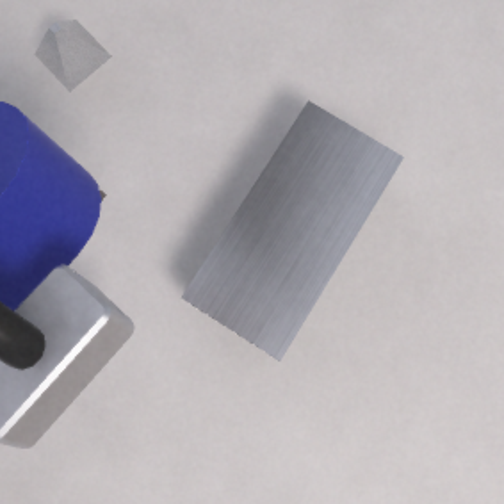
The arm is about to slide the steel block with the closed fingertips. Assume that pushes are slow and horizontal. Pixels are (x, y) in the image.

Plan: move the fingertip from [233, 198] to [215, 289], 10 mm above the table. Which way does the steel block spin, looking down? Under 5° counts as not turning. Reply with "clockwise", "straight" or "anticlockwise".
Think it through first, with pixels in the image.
In the image, it goes mostly down.
The center of mass is at [293, 234]. Projected to the push's height, it's at [292, 238].
The push's line passes left of the center of mass.
Pushing down, left of the center of mass, turns it counterclockwise.
Answer: anticlockwise
